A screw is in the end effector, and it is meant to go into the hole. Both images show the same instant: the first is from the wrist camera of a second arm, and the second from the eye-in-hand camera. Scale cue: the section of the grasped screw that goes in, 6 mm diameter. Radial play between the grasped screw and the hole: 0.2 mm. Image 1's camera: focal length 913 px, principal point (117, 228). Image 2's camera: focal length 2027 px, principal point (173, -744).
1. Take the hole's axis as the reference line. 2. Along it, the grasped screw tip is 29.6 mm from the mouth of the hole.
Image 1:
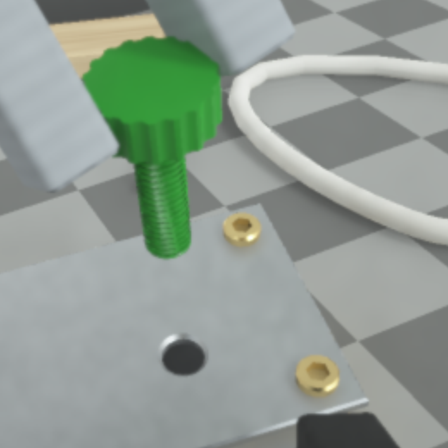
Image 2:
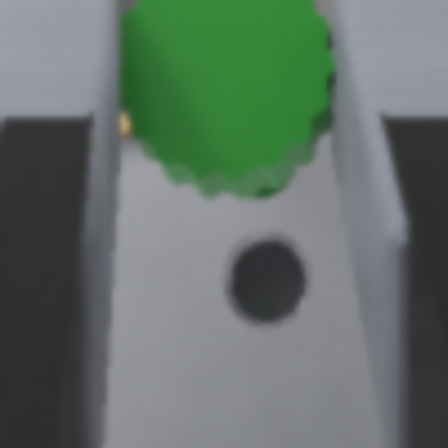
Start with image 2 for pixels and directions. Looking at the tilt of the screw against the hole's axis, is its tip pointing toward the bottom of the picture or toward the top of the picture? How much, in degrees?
2 degrees up

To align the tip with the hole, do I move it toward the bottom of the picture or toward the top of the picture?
Down

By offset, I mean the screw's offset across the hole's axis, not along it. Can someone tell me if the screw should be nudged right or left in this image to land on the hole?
It should be nudged left.

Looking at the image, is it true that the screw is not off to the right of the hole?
No
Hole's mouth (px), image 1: (183, 354)
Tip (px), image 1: (168, 242)
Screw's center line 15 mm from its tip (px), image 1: (158, 153)
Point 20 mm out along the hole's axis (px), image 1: (179, 270)
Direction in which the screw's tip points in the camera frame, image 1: [0.11, 0.67, 0.73]
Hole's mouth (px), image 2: (267, 278)
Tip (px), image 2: (259, 158)
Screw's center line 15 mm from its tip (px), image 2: (239, 104)
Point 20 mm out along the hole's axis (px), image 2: (238, 220)
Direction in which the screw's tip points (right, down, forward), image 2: [0.12, 0.60, 0.79]
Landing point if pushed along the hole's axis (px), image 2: (298, 252)
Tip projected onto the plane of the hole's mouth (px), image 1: (175, 373)

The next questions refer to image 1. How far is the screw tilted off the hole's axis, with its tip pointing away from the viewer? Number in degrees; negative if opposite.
-1
